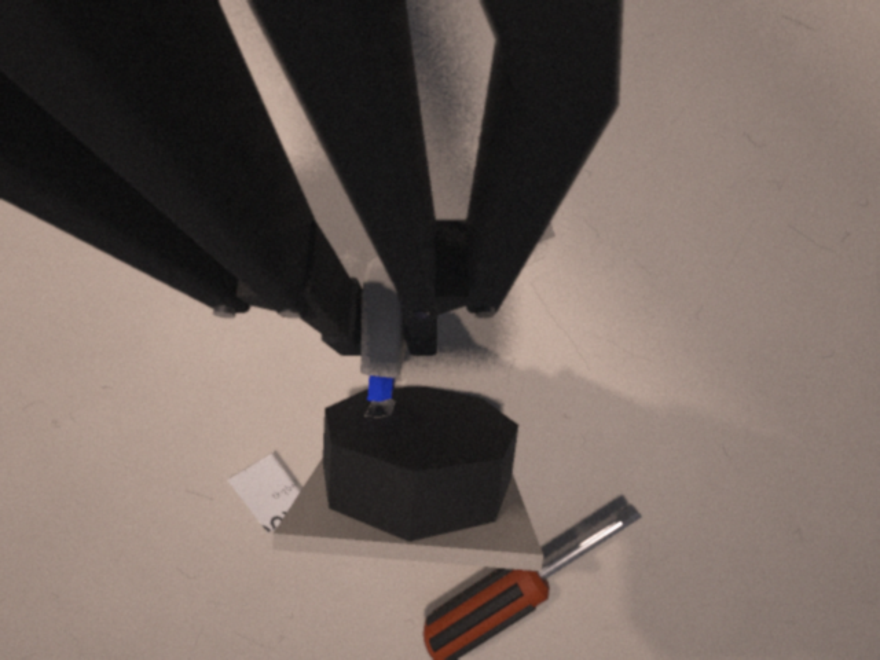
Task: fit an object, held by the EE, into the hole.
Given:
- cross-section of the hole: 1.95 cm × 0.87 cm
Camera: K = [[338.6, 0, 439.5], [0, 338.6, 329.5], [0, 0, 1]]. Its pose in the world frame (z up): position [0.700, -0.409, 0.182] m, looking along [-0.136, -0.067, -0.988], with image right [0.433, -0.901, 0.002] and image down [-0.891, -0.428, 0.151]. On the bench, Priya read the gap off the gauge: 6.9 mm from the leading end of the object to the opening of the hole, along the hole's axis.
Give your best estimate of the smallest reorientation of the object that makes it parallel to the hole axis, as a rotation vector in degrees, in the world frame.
[-4, 11, 1]
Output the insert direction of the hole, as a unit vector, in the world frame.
[-0.94, -0.35, 0.00]
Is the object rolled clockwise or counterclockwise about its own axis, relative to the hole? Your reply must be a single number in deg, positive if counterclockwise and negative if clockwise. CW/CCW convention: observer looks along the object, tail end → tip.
0
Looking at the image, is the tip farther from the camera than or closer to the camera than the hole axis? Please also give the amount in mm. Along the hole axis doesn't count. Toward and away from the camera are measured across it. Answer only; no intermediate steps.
Farther, 1.7 mm
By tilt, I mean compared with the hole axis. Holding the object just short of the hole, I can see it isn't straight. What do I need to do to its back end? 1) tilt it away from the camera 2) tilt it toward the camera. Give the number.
1
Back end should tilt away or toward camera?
away
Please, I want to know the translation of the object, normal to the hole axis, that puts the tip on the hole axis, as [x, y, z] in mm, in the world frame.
[0.0, 0.0, 1.7]
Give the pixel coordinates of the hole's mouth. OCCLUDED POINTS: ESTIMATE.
(381, 406)
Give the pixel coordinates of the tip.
(383, 389)
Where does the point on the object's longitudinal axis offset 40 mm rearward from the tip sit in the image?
(388, 292)
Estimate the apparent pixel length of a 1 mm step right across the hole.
2.5
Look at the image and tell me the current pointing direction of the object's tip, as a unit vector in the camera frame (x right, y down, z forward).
[-0.10, 0.93, 0.34]
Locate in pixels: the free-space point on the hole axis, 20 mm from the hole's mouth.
(384, 358)
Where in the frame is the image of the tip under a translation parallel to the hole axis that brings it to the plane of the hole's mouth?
(382, 405)
